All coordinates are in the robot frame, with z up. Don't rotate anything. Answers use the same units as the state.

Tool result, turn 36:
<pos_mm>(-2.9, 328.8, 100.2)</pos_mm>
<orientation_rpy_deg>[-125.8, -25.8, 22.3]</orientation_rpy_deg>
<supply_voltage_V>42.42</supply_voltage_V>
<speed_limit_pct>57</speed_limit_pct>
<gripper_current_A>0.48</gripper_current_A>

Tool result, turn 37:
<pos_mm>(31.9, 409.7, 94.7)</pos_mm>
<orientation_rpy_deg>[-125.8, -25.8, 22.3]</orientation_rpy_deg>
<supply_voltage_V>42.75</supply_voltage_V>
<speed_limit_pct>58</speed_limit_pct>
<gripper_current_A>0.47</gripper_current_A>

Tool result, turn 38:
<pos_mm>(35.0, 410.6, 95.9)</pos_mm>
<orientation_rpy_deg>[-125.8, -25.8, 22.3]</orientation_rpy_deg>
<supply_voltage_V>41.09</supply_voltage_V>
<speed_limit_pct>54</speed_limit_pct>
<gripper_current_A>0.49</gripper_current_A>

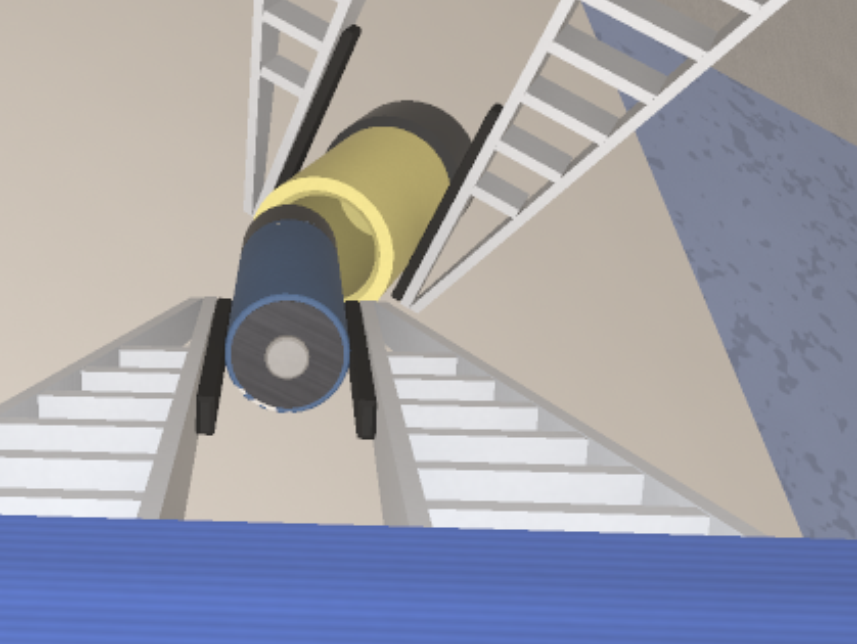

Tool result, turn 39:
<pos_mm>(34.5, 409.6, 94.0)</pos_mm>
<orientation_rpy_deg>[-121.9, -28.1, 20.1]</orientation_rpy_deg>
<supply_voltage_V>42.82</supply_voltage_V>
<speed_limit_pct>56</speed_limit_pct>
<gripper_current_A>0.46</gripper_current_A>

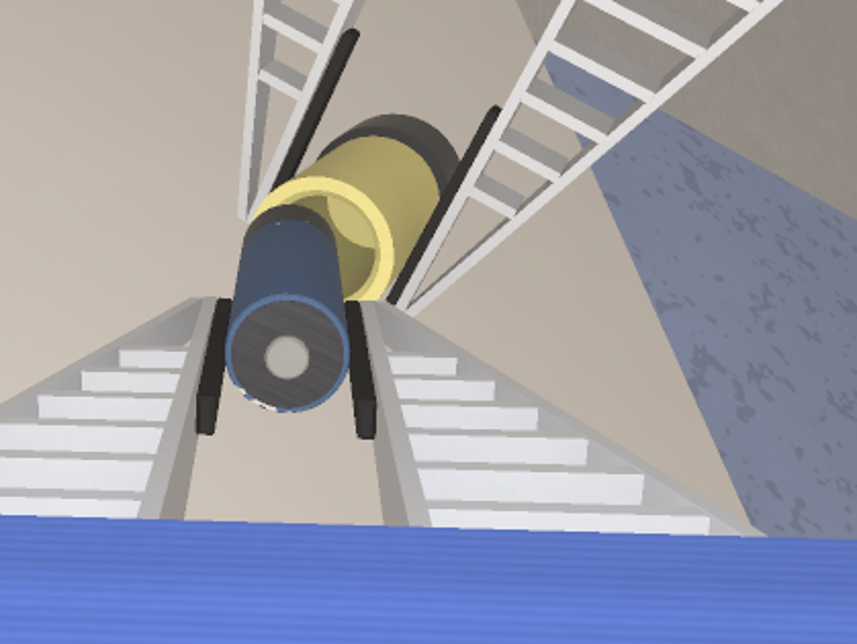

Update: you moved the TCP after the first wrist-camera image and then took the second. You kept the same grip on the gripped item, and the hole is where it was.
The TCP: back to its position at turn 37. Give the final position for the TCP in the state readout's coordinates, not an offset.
(31.9, 409.7, 94.7)
